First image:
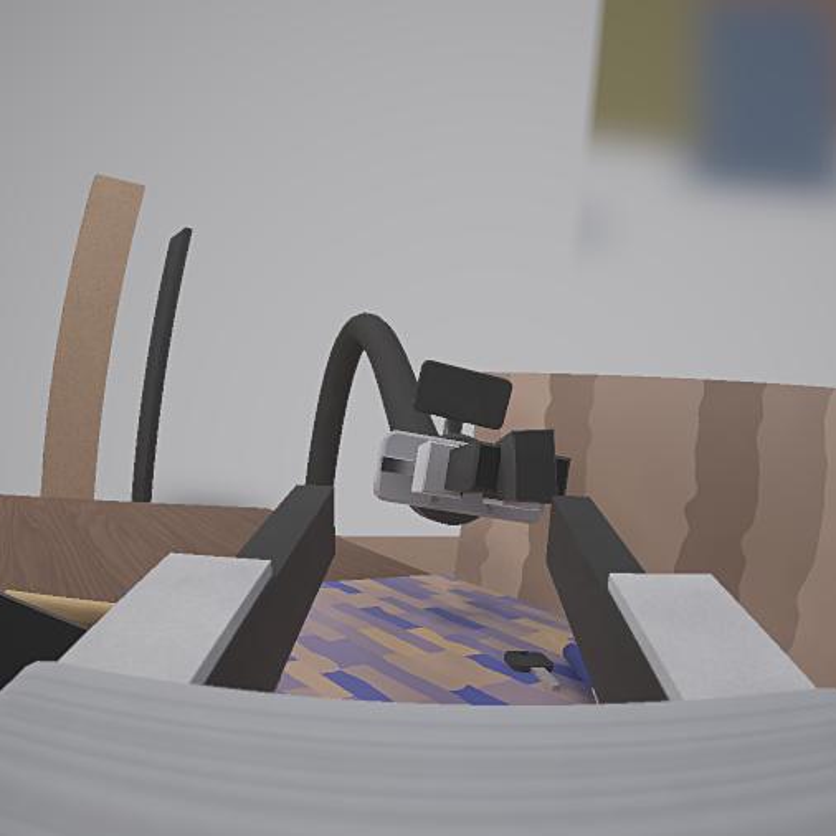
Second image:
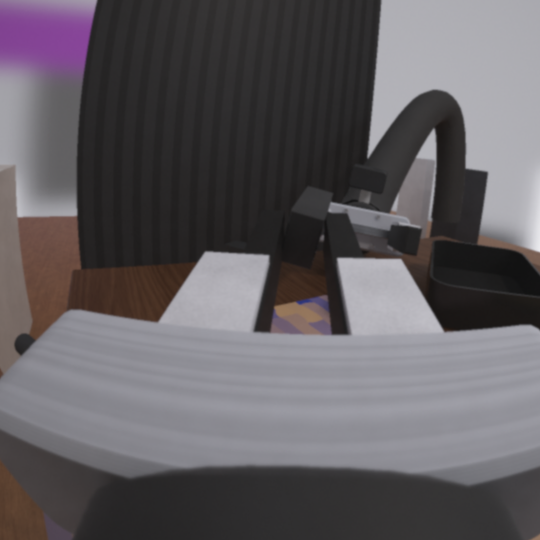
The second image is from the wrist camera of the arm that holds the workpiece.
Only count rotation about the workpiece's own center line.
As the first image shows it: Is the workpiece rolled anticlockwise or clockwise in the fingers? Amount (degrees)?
12 degrees anticlockwise
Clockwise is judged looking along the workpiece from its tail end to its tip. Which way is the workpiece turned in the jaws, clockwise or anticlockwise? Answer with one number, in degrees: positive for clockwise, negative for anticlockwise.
12
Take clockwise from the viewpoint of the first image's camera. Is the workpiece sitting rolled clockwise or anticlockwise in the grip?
Anticlockwise
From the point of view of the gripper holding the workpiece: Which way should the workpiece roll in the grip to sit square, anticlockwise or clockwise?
Anticlockwise
